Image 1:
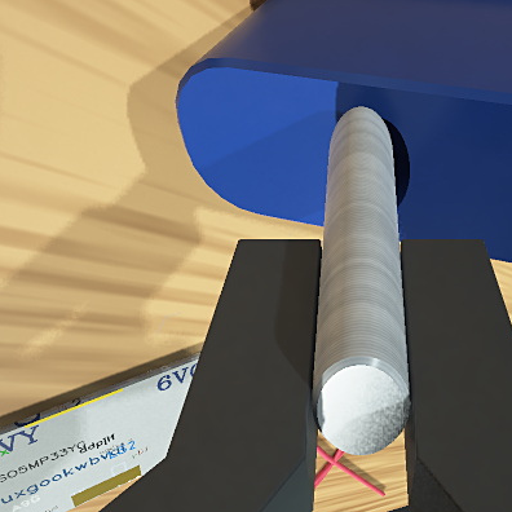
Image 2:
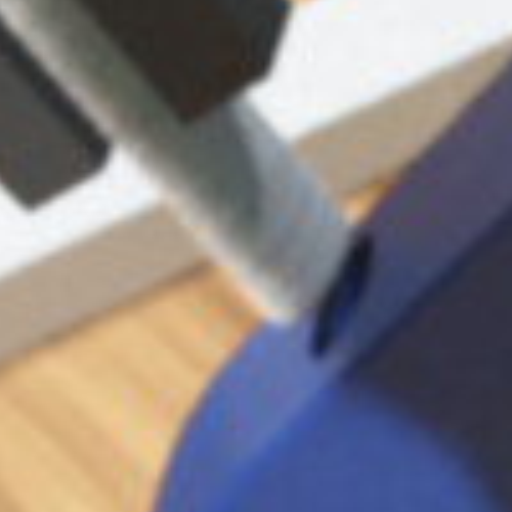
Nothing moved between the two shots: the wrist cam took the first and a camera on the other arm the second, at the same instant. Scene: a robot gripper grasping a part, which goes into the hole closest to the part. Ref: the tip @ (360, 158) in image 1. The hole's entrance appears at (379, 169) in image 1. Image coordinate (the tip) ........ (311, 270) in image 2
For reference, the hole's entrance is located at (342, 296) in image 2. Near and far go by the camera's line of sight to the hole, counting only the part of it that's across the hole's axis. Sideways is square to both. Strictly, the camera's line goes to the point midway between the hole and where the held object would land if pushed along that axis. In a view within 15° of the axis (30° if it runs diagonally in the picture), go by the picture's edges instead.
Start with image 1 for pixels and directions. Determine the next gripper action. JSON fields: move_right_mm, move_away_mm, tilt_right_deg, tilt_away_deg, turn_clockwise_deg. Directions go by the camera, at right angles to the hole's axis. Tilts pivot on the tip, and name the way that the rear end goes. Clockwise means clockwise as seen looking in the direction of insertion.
{"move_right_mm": 3.1, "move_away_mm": 2.1, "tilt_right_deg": -16, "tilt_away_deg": 8, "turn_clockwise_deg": -1}

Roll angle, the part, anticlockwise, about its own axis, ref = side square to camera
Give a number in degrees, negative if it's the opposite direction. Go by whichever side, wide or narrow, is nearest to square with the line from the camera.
0.0

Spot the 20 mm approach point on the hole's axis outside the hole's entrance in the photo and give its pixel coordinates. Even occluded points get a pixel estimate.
(335, 254)

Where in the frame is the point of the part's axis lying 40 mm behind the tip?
(360, 389)

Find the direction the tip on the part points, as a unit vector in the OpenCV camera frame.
[0.00, -0.74, 0.67]

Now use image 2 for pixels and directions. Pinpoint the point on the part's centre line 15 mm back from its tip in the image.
(211, 152)

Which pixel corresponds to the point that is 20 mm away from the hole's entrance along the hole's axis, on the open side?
(161, 173)

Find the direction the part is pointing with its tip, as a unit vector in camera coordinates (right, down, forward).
[0.58, 0.59, 0.56]

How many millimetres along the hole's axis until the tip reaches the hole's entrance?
2.9 mm

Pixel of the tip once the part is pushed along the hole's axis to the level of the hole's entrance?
(335, 286)

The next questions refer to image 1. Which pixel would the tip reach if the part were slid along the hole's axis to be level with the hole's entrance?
(366, 148)

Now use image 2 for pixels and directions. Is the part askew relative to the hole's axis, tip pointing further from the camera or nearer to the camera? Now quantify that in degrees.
further, 10.8 degrees

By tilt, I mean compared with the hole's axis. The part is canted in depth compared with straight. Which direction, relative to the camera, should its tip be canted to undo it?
Toward the camera
